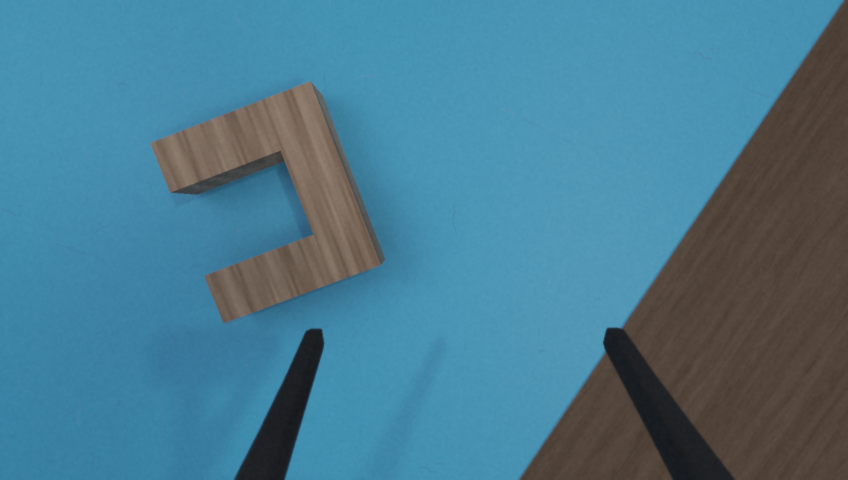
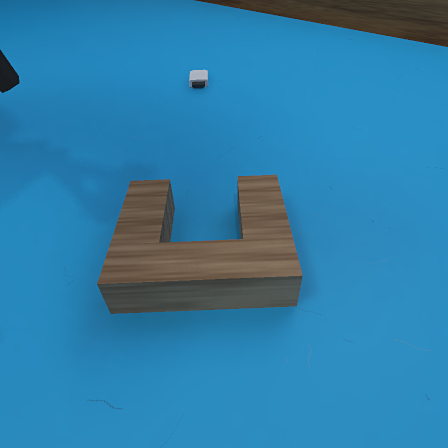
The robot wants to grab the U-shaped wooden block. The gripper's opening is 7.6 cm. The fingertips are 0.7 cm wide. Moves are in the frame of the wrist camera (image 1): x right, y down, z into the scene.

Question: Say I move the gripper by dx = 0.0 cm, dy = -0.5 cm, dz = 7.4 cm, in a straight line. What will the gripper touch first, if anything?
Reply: Nothing
